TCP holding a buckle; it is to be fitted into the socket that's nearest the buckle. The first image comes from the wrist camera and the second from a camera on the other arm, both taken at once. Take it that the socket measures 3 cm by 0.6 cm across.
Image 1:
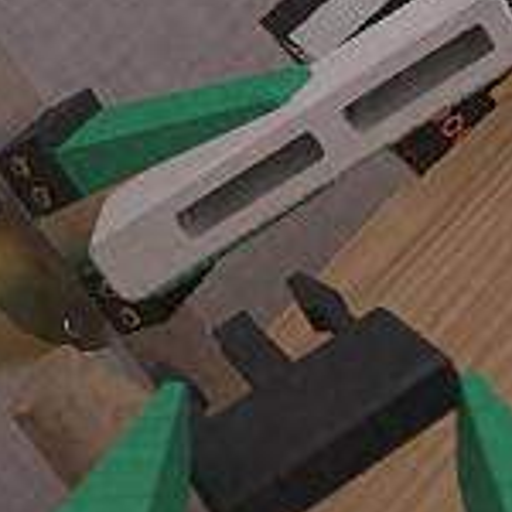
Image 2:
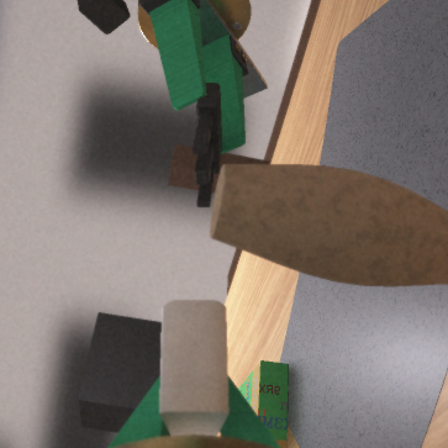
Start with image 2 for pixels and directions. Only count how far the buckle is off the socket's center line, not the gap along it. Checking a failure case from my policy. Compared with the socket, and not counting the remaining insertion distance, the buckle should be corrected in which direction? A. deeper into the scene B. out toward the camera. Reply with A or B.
A
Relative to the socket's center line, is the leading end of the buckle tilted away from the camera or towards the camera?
towards
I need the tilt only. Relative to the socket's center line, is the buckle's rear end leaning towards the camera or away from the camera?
away
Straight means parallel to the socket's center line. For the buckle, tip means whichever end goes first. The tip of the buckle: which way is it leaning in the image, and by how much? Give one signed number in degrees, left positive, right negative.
6°
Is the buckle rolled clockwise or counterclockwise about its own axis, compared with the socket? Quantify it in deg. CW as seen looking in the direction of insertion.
clockwise, 5°
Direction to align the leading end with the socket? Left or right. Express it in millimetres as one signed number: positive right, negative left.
-2.9
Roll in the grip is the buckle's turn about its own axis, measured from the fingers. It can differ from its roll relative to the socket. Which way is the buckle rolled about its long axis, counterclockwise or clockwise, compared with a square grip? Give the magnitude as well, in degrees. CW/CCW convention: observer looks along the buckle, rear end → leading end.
counterclockwise, 27°
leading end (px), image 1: [233, 332]
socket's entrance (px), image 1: [249, 186]
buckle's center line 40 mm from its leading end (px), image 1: [332, 443]
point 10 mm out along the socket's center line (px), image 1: [249, 202]
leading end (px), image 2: [201, 178]
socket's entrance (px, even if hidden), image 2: [193, 339]
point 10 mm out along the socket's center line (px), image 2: [193, 308]
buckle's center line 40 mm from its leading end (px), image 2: [211, 121]
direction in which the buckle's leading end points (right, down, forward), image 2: [-0.11, 0.77, -0.63]
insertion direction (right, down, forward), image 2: [0.00, 0.92, -0.39]
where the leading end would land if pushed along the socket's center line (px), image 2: [203, 334]
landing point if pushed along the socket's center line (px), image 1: [236, 212]
